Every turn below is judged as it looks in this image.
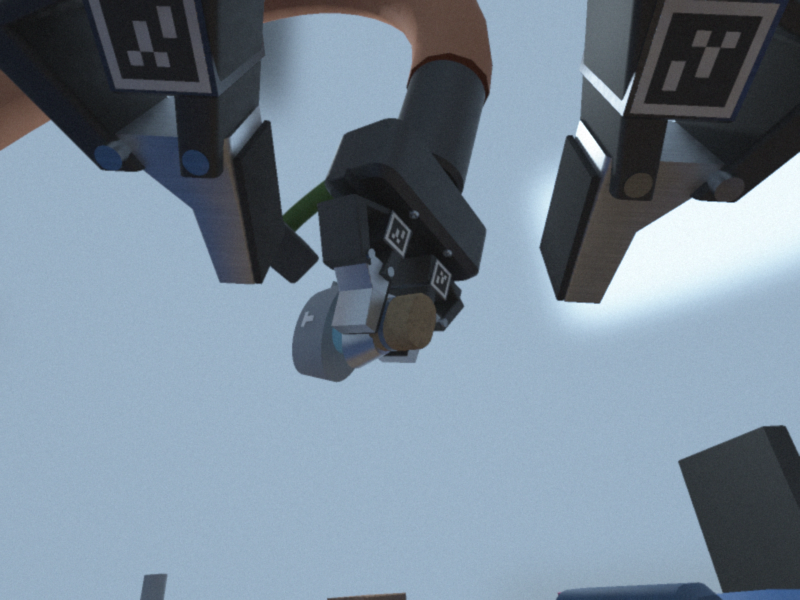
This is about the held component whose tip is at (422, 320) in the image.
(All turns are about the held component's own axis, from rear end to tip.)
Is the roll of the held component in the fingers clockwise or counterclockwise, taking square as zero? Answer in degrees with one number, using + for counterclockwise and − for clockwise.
3
